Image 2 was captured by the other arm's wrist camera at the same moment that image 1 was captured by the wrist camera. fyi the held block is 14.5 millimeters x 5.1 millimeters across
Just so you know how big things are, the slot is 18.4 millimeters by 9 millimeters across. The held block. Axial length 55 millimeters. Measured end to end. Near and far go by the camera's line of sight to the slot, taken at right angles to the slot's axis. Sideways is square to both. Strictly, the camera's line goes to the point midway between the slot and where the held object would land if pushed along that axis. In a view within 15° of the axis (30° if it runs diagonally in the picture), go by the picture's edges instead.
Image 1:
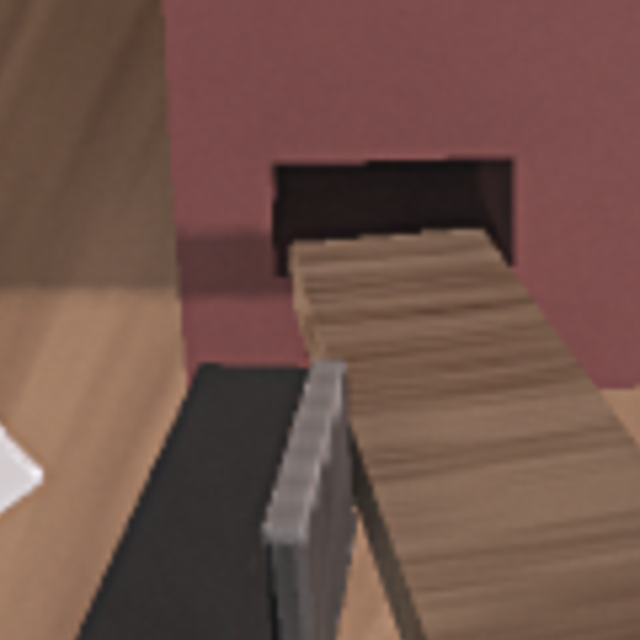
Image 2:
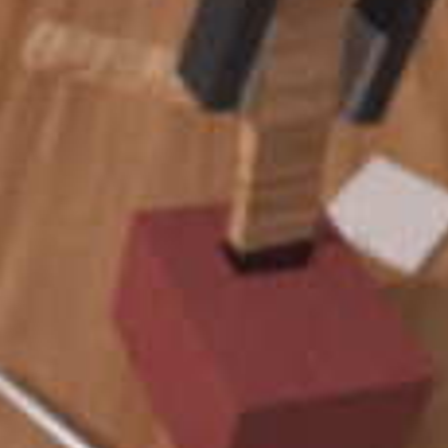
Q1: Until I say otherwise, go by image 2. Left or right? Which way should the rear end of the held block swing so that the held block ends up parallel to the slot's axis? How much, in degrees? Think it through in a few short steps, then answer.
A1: Tip at (270, 239)
30 mm back along its center line: (290, 102)
If it were straight, that would be at (308, 102)
The difference has a component of 17.9 px left
At about 6.0 px/mm, that's 17.9 / 6.0 = 3.0 mm
Its rear end leans asin(3.0 / 30) = 6° that way, so its tip points right
Final answer: Right, 6 degrees
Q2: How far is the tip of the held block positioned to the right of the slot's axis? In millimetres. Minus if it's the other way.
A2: -1.3
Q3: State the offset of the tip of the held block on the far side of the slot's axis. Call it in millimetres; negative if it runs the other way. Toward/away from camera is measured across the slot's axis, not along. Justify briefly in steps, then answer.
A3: Image 2: tip at (270, 239), slot at (273, 255)
Image 1: tip at (385, 262), slot at (393, 217)
Let g be the gap along the axis, d the offset away from image 2's camera, and s the offset to the right in image 2
s ≈ -1.3 mm
In image 2 it looks 2.6 mm out along the axis: 0.79 g + 0.61 d = 2.6
In image 1 it looks -1.4 mm across the axis (right is positive): -0.74 d - 0.68 s = -1.4
Solving: g = 0.9 mm, d = 3.1 mm
Final answer: 3.1
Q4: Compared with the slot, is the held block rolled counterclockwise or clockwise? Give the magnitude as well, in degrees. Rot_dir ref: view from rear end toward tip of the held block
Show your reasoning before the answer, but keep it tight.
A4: Across its tip, its midline runs from (239, 245) to (300, 232)
Matched to the slot, that would run from (238, 245) to (301, 233)
So it's rolled about 1° counterclockwise
Final answer: Counterclockwise, 1 degree
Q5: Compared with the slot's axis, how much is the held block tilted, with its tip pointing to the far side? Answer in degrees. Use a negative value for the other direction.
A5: 2
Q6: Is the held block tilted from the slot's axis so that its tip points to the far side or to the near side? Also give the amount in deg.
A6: Far side, 2 degrees
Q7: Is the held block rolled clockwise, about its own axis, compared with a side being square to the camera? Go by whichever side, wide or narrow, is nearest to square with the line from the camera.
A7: No
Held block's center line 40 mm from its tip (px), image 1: (531, 549)
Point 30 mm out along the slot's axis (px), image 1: (436, 389)
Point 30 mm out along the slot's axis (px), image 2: (312, 118)
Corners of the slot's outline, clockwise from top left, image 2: (217, 244), (306, 234), (328, 266), (237, 277)
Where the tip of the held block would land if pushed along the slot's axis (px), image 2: (269, 242)
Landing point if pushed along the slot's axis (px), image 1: (384, 259)
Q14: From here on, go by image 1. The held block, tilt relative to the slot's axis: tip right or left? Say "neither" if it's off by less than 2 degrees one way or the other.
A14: Left
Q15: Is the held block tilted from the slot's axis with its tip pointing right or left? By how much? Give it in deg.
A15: Left, 6 degrees
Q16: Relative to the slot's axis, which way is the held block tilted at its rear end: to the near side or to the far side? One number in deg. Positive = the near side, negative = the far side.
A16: -2
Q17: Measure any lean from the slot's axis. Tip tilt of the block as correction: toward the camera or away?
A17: As correction, the tip should be tilted 2° away from the camera.
